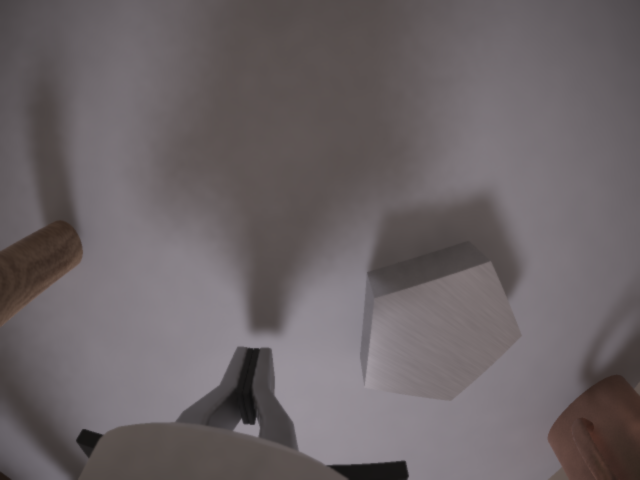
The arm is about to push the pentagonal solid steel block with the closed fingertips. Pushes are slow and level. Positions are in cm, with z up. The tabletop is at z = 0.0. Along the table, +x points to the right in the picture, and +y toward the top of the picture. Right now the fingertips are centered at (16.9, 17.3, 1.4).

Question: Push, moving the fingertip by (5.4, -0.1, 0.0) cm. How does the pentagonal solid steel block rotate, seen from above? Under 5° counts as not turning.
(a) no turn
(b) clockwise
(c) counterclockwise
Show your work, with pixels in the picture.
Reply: The push goes from (256, 363) to (392, 364).
In the picture, it goes mostly right.
The center of mass is at (437, 329). Projected to the push's height, it's at (440, 334).
The push's line passes below the center of mass.
Pushing right, below the center of mass, turns it counterclockwise.
Answer: c
